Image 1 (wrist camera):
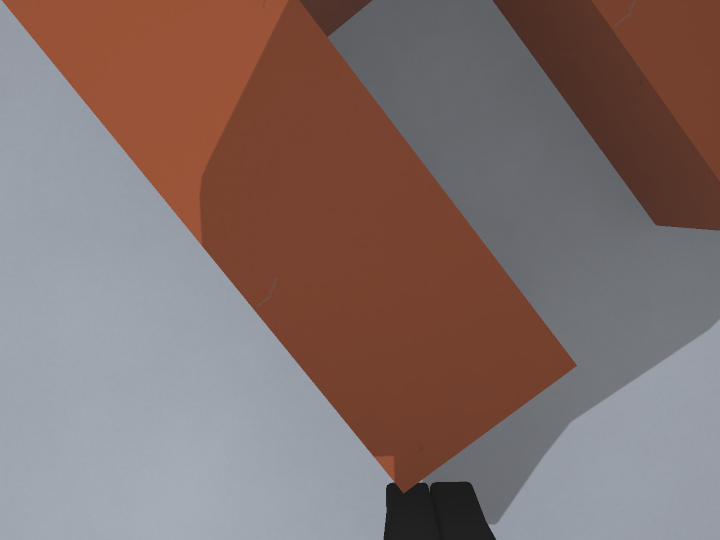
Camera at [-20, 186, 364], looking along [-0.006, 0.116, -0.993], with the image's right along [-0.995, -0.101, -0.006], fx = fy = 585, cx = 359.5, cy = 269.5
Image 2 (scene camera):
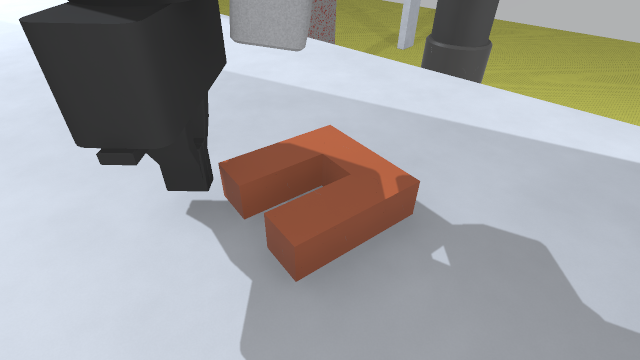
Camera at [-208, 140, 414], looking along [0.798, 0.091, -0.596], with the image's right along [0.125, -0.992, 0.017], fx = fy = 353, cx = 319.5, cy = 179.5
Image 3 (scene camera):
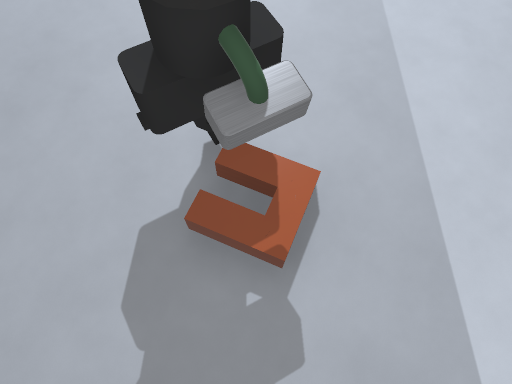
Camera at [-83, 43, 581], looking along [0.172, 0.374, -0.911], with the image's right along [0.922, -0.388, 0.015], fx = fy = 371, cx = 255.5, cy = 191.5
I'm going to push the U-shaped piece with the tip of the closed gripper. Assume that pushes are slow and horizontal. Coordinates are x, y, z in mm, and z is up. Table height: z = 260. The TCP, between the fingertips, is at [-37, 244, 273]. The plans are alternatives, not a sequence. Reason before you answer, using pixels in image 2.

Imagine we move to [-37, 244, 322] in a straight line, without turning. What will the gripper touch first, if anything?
Path of the gripper's tip: [191, 184] to [173, 116]
Height above the table: 13 mm to 62 mm
Nothing is in the way.
Answer: Nothing

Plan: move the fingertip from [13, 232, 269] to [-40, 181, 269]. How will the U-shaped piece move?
Center of mass: [321, 186]
Path: [234, 151] to [284, 200]
Looking along the push, its line passes 25 mm right of the center of mass.
Pushing on the right turns it counterclockwise.
Answer: It slides, and turns counterclockwise by about 30° (seen from above).

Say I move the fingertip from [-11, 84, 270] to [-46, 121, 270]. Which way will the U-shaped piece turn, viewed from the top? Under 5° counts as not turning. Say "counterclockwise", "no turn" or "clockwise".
Center of mass: [321, 186]
Path: [435, 186] to [381, 215]
Looking along the push, its line passes 41 mm left of the center of mass.
Pushing on the left turns it clockwise.
Answer: clockwise

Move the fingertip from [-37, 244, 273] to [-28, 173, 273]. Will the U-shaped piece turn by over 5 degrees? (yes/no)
Center of mass: [321, 186]
Path: [191, 184] to [301, 186]
The line of the push goes through the center of mass.
The fingertip meets that side 37° from head-on, so it slides along it, and the force ends up left of the center of mass.
That turns it clockwise.
Answer: yes

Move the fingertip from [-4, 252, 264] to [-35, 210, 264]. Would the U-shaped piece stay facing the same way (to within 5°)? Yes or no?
Center of mass: [321, 186]
Path: [201, 166] to [244, 197]
Looking along the push, its line passes 36 mm right of the center of mass.
Pushing on the right turns it counterclockwise.
Answer: No

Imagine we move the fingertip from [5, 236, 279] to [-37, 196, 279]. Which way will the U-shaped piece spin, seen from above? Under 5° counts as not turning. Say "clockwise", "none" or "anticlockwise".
Center of mass: [321, 186]
Path: [223, 144] to [262, 183]
Looking along the push, its line passes 33 mm right of the center of mass.
Pushing on the right turns it counterclockwise.
Answer: anticlockwise
